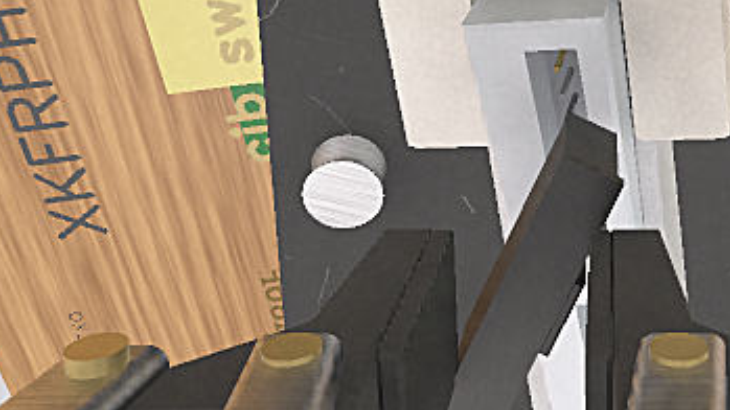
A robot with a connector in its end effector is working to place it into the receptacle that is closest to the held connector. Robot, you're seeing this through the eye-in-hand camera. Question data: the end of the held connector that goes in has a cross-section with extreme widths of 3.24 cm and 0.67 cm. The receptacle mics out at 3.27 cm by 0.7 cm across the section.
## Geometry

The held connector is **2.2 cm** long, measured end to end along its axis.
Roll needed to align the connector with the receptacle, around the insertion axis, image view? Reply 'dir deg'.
ccw 32.2

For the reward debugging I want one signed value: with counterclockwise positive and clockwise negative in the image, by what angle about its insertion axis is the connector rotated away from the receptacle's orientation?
-32.2°

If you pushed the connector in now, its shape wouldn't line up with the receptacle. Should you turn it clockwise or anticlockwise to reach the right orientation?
Turn it anticlockwise.

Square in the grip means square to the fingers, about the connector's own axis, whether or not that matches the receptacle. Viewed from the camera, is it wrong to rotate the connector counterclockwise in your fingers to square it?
No

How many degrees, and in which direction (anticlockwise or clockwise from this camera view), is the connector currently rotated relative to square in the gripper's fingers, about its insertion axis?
25.7°, clockwise

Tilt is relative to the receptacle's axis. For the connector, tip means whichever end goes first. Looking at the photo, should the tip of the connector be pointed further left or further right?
It should be pointed further right.

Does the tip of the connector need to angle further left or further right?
Further right

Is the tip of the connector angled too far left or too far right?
Too far left

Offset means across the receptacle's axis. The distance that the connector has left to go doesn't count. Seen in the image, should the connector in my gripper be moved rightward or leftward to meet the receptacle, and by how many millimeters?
Rightward, 0.8 mm

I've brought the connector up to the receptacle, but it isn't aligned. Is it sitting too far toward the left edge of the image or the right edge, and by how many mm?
The left edge, 0.8 mm

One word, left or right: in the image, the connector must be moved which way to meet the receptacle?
right

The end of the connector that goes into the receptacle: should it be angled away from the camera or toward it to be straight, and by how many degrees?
Toward the camera, 19.5°

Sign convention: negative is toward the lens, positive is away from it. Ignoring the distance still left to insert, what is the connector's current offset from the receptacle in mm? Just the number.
5.4
